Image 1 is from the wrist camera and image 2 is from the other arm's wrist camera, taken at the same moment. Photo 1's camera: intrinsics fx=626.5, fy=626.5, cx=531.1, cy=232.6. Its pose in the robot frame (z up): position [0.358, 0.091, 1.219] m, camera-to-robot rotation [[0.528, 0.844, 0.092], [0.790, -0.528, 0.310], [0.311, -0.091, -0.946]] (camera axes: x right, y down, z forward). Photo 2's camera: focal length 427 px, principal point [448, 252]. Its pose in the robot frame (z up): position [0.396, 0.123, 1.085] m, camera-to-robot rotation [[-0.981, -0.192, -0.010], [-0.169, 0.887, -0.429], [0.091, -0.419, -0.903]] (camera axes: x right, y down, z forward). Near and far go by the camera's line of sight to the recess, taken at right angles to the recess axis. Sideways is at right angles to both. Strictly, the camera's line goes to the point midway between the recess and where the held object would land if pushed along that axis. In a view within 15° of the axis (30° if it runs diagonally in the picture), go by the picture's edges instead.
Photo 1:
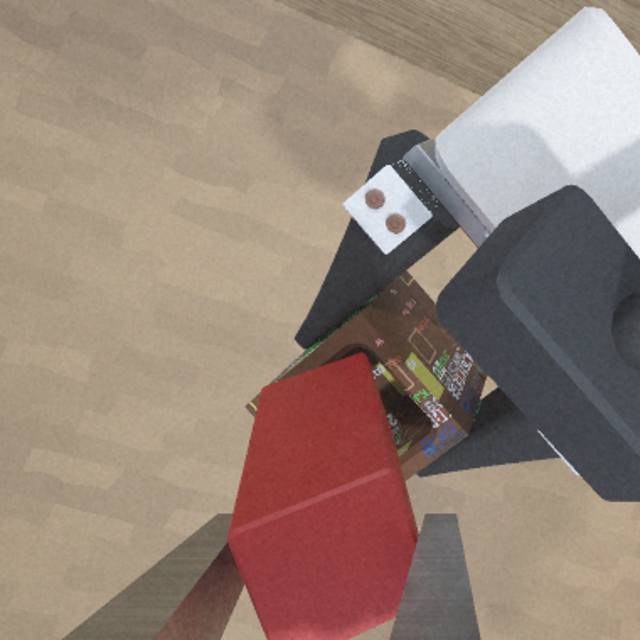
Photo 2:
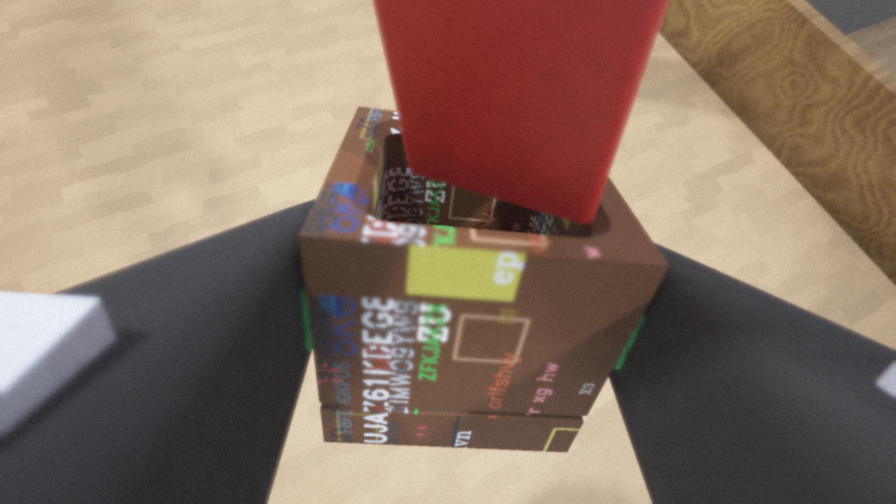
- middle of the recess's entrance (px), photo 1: [355, 420]
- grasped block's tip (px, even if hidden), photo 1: [329, 414]
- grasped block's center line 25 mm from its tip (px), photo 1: [331, 456]
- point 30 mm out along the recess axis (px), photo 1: [313, 482]
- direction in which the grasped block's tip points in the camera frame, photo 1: [-0.32, -0.13, 0.94]
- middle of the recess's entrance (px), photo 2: [477, 167]
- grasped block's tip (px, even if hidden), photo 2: [524, 136]
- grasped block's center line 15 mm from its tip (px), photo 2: [532, 50]
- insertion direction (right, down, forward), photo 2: [-0.11, 0.79, 0.60]
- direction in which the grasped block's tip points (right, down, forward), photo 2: [0.08, 0.54, 0.84]
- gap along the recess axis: 5.8 mm
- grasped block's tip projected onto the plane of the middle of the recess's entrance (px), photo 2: [517, 168]
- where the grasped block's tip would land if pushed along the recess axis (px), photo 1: [337, 404]
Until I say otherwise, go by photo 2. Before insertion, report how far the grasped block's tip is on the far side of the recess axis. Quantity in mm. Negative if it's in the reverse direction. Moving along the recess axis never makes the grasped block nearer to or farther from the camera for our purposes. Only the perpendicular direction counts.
2.2
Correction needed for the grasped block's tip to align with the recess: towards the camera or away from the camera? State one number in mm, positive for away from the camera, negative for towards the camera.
-2.2
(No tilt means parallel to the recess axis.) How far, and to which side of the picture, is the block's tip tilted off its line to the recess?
6.9° to the right
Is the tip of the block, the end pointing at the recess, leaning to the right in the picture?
Yes
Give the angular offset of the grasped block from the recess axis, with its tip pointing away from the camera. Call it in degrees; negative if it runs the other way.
22.1
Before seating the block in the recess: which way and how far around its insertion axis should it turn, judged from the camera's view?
counterclockwise 25.4°
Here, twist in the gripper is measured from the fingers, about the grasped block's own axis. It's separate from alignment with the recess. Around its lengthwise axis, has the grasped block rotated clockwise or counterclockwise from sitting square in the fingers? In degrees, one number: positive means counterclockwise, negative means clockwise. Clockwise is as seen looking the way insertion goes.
14.5
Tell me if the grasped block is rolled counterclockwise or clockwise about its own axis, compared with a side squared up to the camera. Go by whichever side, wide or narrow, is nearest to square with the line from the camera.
clockwise
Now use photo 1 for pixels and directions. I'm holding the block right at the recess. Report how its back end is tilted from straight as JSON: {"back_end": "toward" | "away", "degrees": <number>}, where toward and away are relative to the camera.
{"back_end": "toward", "degrees": 17.2}
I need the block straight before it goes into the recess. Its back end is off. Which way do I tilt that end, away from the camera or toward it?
Away from the camera.
